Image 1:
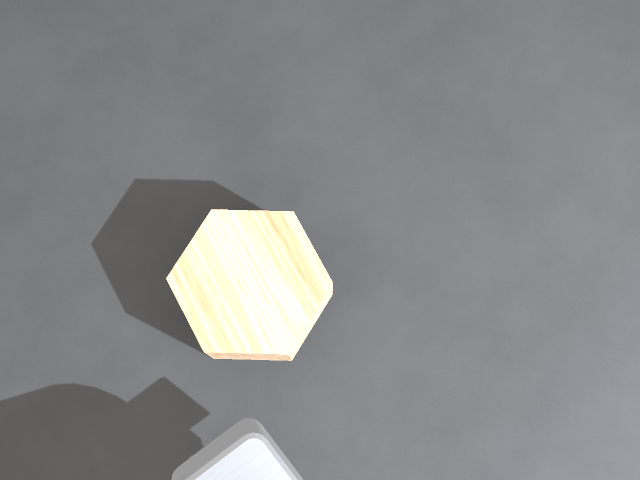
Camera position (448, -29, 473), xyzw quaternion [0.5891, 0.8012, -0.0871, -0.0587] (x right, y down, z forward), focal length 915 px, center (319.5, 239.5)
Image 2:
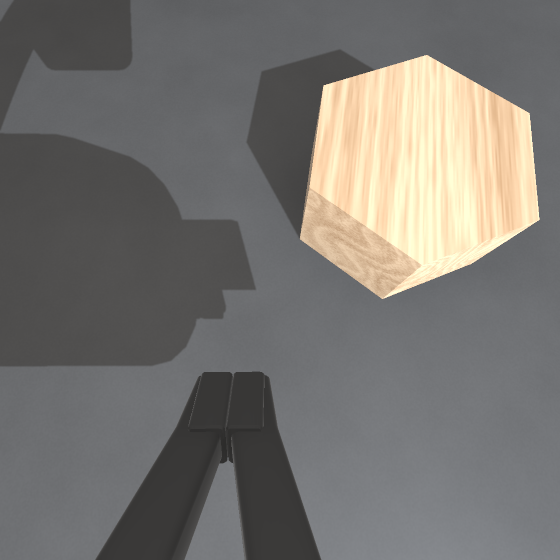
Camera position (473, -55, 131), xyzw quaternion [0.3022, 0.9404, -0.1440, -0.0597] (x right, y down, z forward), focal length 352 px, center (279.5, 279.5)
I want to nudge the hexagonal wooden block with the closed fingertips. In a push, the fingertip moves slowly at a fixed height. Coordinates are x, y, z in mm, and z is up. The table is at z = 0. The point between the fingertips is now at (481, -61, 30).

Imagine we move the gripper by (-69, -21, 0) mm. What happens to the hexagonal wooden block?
It slides along with almost no turn.

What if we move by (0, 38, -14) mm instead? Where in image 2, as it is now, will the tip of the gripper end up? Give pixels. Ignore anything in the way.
(312, 501)

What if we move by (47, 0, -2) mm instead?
(79, 502)

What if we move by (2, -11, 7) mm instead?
(199, 357)
